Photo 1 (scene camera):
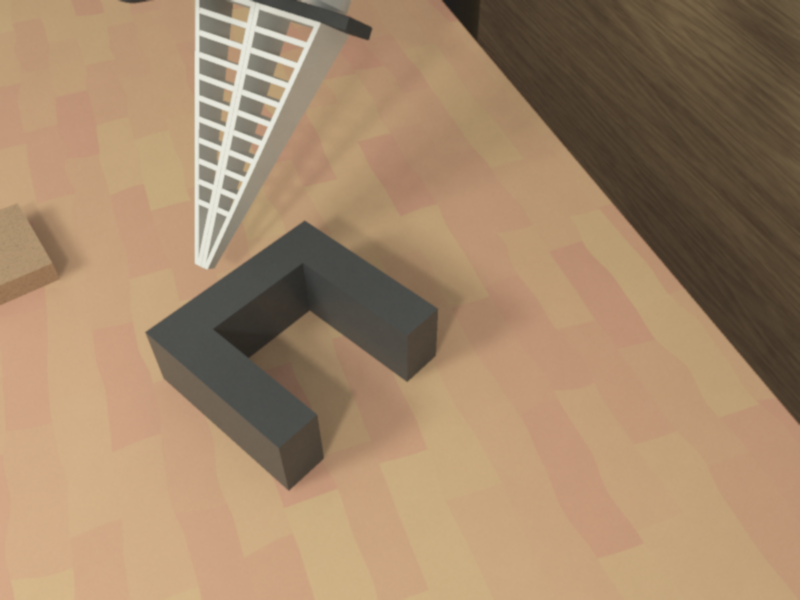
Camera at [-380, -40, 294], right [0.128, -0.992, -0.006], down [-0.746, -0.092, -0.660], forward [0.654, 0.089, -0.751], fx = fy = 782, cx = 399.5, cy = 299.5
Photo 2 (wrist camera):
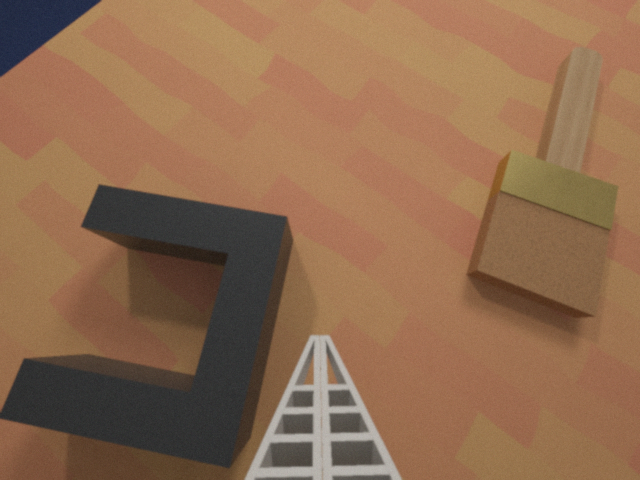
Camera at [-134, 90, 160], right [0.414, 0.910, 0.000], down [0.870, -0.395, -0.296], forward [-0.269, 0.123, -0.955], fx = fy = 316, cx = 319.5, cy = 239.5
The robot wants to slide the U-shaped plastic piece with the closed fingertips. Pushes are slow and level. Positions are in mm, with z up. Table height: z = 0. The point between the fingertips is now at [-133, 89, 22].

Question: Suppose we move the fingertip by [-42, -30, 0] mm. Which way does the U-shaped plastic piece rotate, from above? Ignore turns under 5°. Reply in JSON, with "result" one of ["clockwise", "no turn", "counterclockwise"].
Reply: {"result": "counterclockwise"}

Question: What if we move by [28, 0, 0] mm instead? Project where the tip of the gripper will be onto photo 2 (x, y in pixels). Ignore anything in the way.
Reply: [349, 408]

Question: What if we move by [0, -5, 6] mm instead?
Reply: [307, 347]
